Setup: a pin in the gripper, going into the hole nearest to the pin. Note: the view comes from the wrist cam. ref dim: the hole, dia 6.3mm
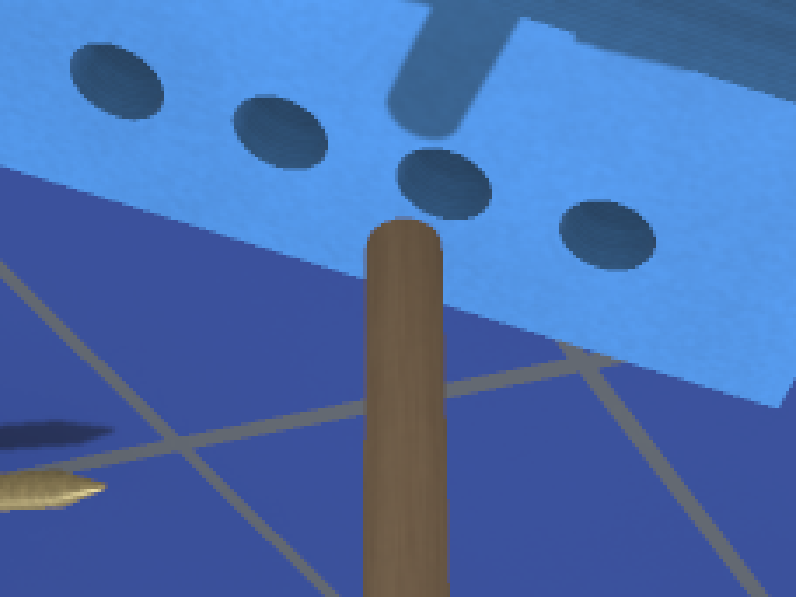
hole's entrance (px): [443, 184]
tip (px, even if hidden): [404, 243]
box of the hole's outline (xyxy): [396, 148, 491, 220]
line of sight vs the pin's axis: 41.3°
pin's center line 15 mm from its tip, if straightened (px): [334, 443]
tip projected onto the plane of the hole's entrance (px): [439, 141]
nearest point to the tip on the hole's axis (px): [409, 285]
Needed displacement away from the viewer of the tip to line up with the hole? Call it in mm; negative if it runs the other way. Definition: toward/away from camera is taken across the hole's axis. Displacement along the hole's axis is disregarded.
+3.6
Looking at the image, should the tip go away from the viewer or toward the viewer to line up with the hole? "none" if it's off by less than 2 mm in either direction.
away
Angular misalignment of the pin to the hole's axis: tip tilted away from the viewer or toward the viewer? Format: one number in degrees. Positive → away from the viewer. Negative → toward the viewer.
+11.7
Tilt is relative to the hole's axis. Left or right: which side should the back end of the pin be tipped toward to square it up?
Left
